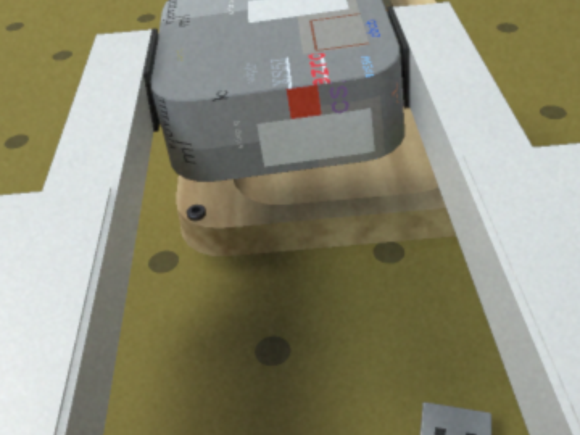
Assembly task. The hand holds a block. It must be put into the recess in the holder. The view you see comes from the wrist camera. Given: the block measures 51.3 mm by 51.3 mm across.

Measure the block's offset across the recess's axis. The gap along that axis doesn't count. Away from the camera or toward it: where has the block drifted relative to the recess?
Toward it
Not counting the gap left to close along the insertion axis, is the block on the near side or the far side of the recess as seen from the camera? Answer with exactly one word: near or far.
near
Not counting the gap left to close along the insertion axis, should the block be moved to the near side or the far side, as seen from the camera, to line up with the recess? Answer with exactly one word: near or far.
far
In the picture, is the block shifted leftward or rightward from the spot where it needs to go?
It's shifted leftward.
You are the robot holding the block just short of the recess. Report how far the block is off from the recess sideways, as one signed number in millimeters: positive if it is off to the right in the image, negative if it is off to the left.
-13.2 mm
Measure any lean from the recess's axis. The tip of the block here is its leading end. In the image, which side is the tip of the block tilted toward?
Right
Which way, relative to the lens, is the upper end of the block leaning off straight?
Toward the lens
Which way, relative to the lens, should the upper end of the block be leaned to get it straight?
Away from the lens
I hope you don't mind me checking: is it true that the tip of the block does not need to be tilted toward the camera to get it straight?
No
